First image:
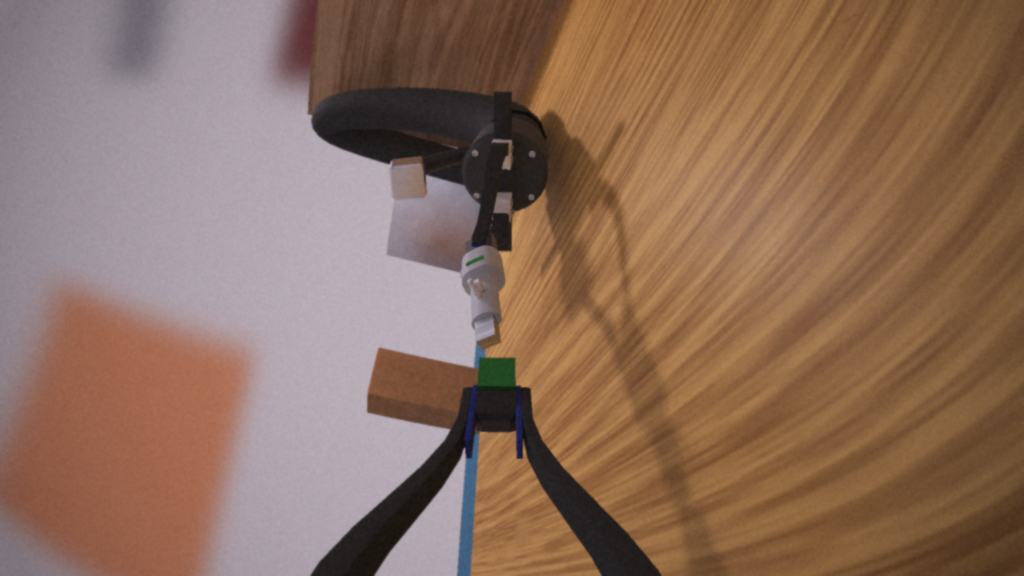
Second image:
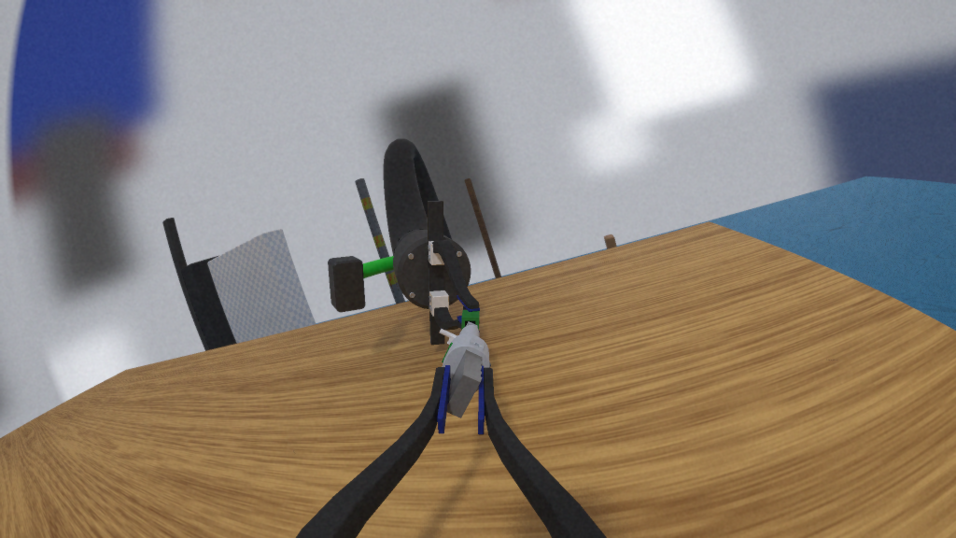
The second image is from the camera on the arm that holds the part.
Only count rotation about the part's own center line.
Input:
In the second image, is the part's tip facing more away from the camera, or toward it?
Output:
Away
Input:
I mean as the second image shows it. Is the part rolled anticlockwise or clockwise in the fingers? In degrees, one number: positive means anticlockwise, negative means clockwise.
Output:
-25.0
